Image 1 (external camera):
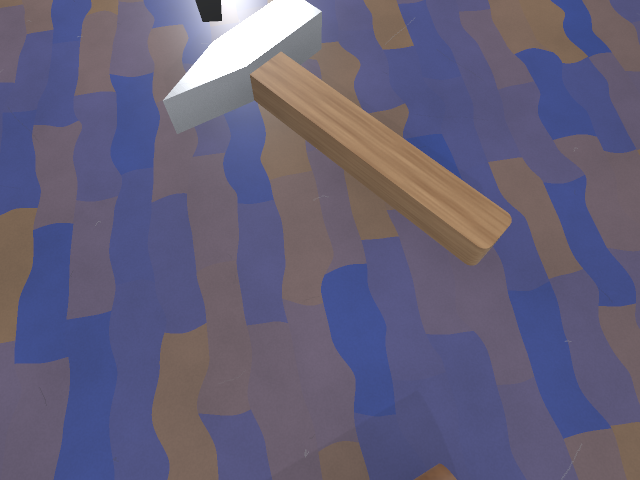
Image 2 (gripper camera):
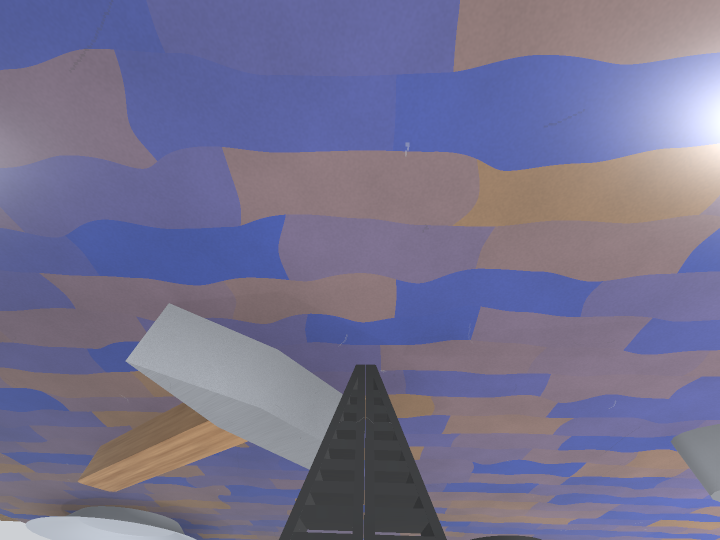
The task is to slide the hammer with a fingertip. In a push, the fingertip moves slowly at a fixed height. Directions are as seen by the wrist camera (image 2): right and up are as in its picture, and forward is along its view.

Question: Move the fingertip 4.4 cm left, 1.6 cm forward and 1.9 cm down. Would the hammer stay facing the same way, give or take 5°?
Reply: Yes.

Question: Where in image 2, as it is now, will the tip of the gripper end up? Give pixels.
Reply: (266, 402)

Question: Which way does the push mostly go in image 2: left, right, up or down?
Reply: left

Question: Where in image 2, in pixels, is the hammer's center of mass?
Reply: (266, 407)

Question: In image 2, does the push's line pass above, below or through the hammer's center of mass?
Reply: Through it

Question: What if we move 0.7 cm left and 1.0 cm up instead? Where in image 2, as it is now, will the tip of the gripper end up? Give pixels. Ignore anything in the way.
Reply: (346, 346)
